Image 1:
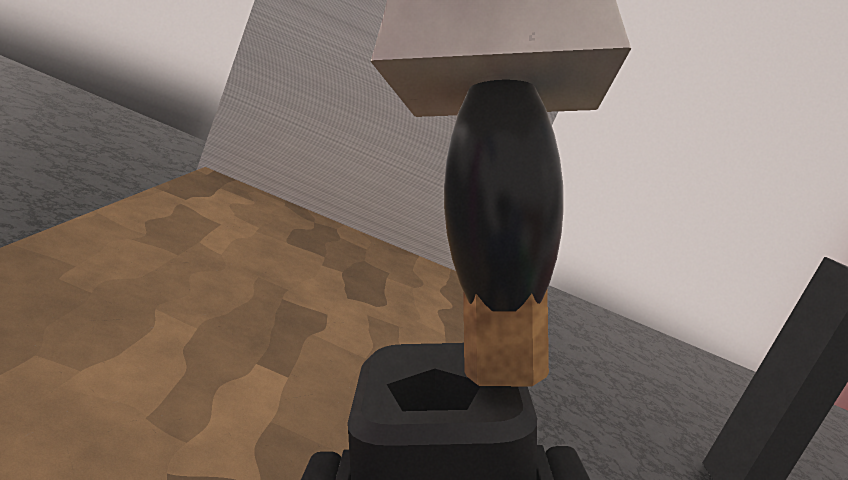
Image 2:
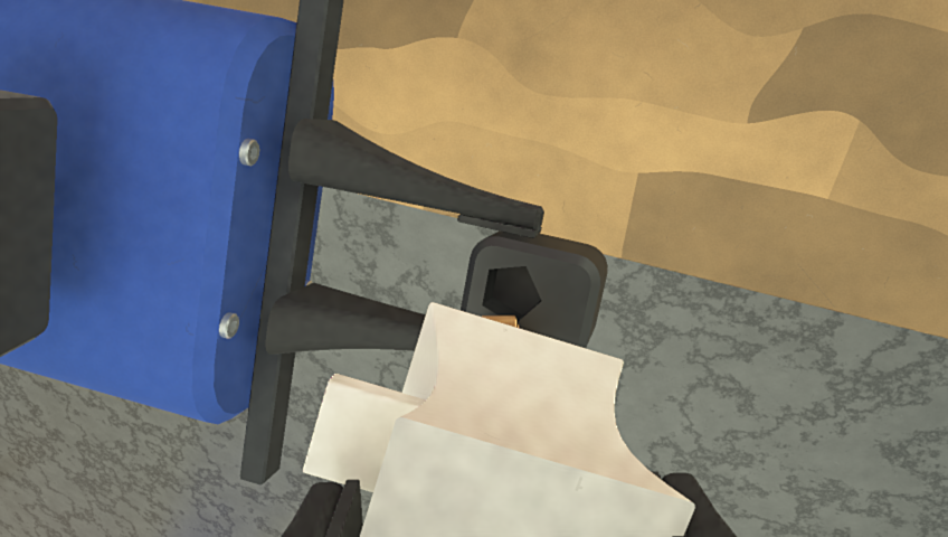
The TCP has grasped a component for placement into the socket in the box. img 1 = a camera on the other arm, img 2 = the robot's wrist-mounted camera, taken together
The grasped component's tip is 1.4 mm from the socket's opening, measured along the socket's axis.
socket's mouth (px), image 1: (434, 390)

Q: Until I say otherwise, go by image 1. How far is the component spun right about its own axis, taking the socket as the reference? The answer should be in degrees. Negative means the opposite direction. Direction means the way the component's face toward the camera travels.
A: -7.1

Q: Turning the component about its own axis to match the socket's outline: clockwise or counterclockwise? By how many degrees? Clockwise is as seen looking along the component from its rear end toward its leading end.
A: 7.1 deg counterclockwise
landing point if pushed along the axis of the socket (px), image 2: (500, 334)
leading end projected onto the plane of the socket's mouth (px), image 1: (506, 390)
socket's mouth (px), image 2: (510, 293)
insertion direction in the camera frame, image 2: [0.25, -0.16, 0.96]
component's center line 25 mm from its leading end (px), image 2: (500, 388)
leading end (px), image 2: (498, 336)
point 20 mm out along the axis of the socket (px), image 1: (430, 220)
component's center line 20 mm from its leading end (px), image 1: (503, 204)

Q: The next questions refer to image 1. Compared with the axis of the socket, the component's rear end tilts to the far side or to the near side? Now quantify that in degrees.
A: 14.4 deg to the far side

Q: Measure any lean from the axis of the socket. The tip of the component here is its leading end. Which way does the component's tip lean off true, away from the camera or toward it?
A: Toward
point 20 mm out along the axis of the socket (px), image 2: (483, 318)
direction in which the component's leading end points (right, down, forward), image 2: [0.01, -0.22, 0.98]
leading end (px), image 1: (506, 379)
